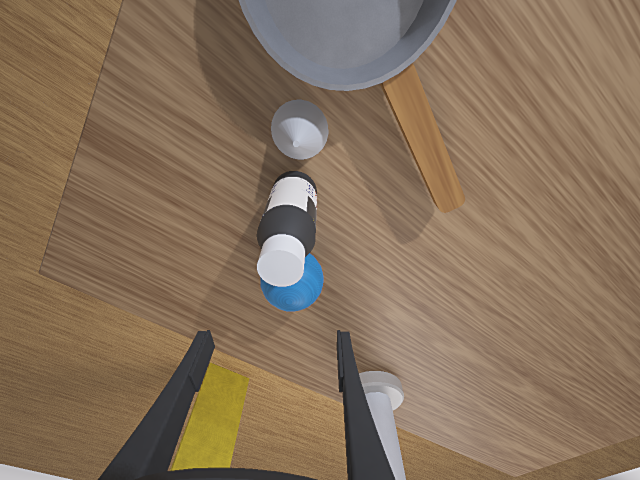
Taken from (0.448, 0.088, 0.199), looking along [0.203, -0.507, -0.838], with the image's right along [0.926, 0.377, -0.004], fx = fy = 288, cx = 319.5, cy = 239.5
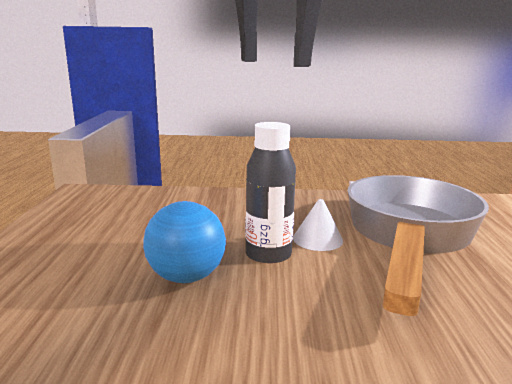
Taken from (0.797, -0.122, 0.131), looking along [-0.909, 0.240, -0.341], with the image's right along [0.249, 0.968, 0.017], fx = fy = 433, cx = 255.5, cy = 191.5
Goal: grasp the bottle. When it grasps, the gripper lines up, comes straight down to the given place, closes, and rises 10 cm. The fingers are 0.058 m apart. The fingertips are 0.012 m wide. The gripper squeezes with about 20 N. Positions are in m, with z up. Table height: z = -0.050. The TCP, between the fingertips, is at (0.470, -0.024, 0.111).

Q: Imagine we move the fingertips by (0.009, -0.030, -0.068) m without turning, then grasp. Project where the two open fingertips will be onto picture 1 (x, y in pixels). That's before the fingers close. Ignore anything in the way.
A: (246, 287) and (326, 287)

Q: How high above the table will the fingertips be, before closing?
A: 0.093 m

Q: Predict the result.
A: The fingers miss it, and close on air.

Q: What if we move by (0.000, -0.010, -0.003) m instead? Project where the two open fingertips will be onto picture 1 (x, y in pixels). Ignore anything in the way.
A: (211, 344) and (328, 344)

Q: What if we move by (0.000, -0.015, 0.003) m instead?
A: (205, 362) and (324, 362)
